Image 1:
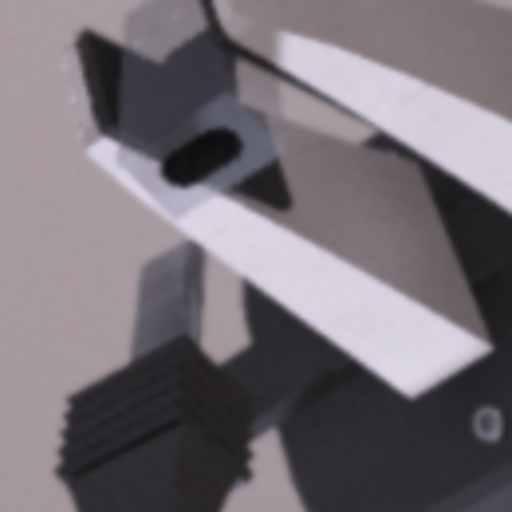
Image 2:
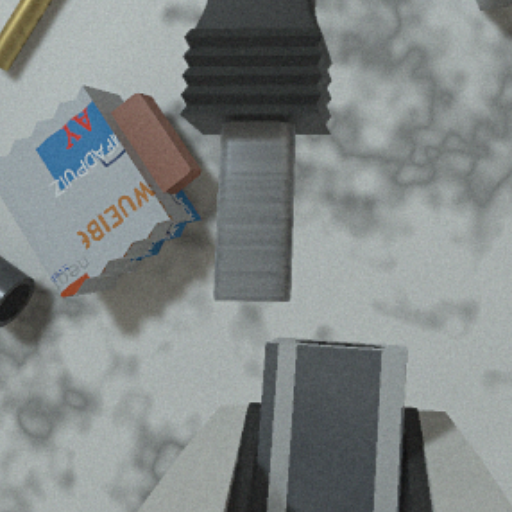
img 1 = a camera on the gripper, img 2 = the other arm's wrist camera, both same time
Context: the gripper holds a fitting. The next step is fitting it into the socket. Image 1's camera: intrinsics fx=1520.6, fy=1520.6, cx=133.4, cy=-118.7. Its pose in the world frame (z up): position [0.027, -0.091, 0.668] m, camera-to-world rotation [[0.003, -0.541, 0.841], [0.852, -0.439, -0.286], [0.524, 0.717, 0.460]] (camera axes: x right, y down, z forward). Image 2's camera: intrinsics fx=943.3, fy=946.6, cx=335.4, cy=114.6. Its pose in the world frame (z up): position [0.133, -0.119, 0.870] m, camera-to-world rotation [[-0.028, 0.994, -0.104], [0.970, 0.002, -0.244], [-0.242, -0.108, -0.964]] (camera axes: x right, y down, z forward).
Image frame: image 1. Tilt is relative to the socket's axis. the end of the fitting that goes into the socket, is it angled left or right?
right
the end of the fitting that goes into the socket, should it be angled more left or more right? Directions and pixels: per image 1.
left
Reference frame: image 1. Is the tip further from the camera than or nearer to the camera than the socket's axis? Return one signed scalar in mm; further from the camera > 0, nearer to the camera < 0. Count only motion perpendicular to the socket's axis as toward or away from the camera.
10.6
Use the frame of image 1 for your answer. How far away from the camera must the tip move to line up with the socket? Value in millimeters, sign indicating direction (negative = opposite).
-10.6
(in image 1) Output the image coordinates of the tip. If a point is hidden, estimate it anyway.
(173, 261)
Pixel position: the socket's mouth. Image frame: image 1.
(200, 157)
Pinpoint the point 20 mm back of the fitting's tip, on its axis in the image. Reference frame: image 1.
(159, 408)
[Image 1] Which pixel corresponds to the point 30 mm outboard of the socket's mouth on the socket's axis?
(205, 375)
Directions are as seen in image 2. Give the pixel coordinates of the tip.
(252, 301)
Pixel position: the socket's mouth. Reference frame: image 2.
(339, 344)
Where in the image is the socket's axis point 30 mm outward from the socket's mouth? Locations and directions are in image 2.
(355, 78)
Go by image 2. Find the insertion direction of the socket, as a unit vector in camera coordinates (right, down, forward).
[-0.06, 0.98, -0.17]
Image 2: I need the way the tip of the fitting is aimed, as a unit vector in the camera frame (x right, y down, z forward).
[-0.02, 0.98, -0.21]
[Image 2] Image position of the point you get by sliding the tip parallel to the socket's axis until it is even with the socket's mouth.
(248, 342)
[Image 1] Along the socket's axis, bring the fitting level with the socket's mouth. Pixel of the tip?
(173, 234)
